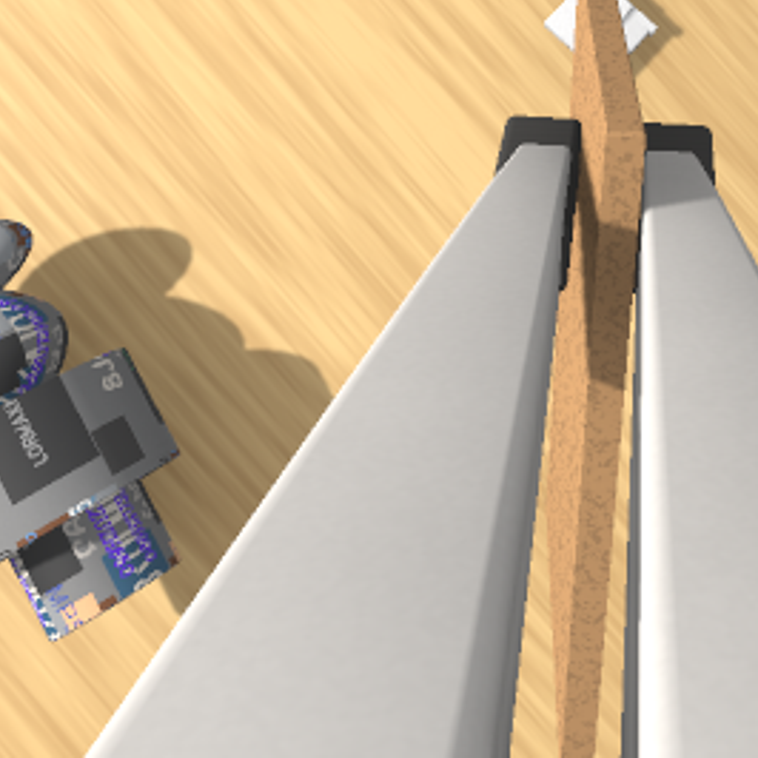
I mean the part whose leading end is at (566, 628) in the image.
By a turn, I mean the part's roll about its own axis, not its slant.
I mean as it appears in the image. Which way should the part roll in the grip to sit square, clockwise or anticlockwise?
clockwise
